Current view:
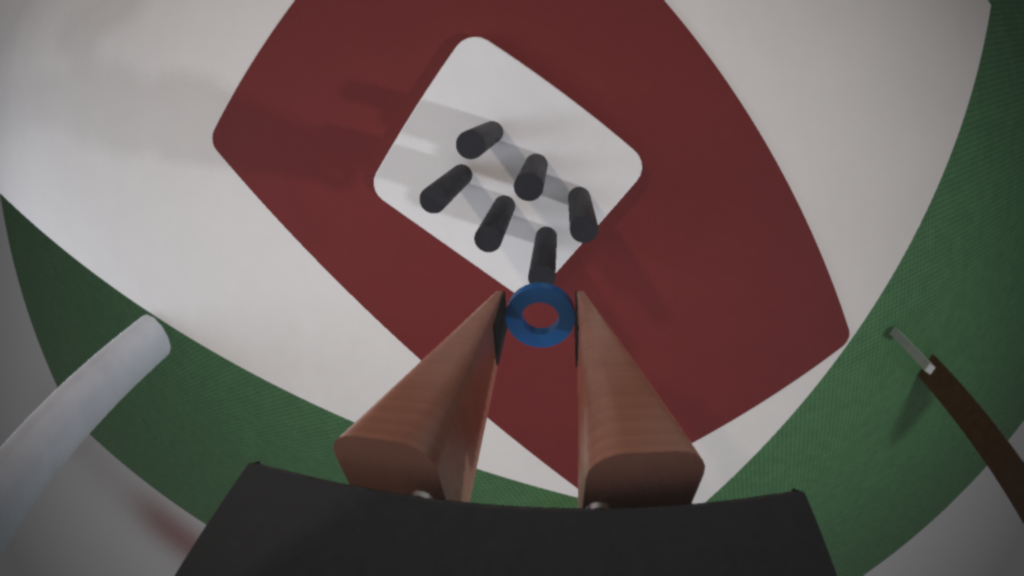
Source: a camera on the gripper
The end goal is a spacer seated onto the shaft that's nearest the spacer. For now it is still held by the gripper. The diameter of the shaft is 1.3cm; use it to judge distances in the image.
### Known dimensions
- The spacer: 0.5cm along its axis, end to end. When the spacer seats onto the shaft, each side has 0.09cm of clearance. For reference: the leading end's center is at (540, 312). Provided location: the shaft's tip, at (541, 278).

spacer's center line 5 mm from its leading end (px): (540, 318)
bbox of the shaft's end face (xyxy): [527, 265, 555, 290]
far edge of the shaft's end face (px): (540, 290)
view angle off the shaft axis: 26°
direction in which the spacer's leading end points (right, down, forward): [0.11, -0.45, 0.89]
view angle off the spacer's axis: 30°
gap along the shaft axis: 0.0310 m
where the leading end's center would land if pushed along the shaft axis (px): (544, 279)
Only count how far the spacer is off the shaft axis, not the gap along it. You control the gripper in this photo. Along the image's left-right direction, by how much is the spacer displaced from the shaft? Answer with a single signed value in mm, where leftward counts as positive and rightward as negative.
-1.3 mm
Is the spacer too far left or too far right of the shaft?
right
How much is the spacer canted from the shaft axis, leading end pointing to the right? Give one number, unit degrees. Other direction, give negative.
0
